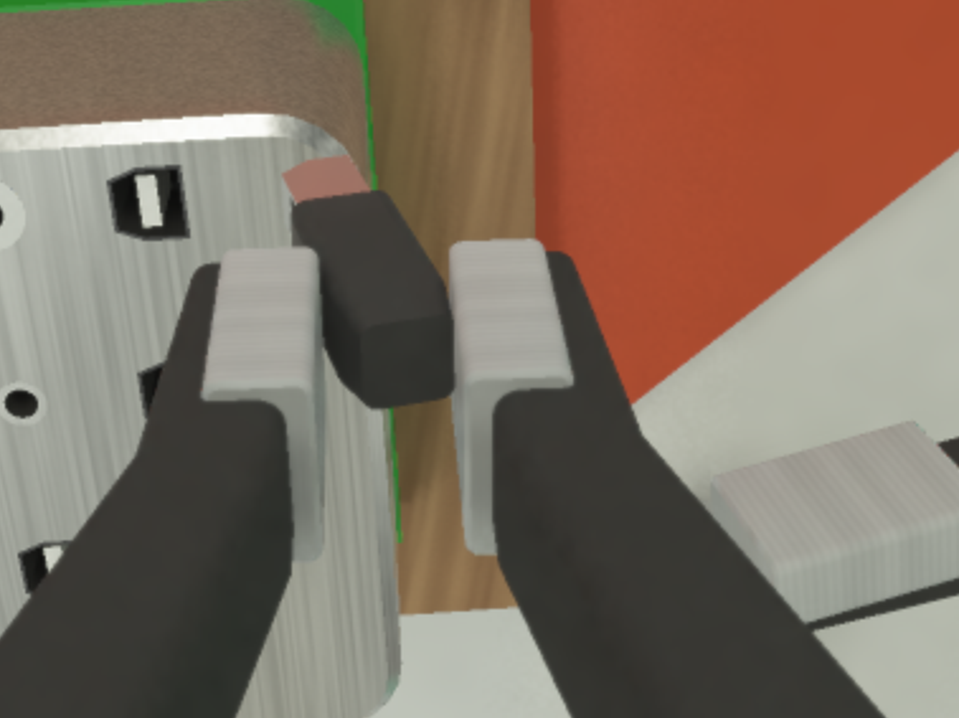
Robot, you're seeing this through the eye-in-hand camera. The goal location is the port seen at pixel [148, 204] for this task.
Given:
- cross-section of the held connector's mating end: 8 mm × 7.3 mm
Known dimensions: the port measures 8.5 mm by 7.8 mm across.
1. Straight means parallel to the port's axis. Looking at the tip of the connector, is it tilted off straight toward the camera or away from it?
Away
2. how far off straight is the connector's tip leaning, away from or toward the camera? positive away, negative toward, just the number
+3°
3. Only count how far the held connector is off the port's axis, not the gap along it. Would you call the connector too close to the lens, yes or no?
Yes
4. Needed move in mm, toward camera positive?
-10.7 mm
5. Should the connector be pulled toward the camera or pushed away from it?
pushed
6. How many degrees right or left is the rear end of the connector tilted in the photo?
13° right.
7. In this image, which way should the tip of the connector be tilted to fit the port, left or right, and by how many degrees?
Right, 13 degrees
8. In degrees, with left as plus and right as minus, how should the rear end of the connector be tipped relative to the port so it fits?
+13°
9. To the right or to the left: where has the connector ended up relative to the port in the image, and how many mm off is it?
To the right, 17.9 mm
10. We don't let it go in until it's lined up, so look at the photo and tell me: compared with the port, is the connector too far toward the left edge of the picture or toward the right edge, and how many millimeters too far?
Toward the right edge, 17.9 mm
